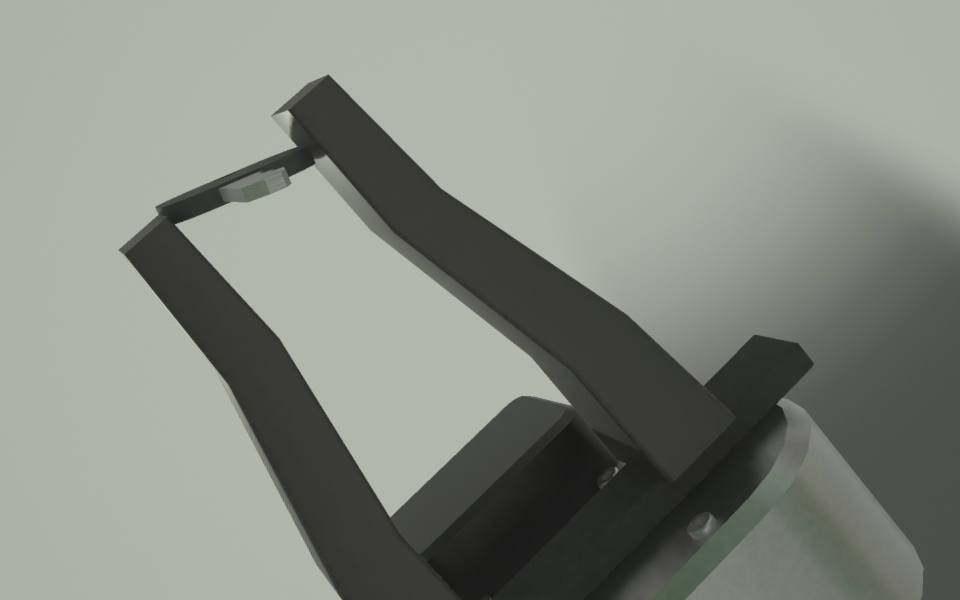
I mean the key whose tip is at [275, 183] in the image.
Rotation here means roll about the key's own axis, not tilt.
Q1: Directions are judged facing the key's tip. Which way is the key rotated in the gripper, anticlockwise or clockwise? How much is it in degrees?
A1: 18° clockwise
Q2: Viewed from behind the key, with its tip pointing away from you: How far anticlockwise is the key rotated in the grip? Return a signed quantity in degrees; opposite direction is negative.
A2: 18
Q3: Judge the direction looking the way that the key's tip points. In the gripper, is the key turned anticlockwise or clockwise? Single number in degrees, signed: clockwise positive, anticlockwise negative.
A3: -18
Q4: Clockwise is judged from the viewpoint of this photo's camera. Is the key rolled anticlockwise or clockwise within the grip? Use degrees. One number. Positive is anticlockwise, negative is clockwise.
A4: -18
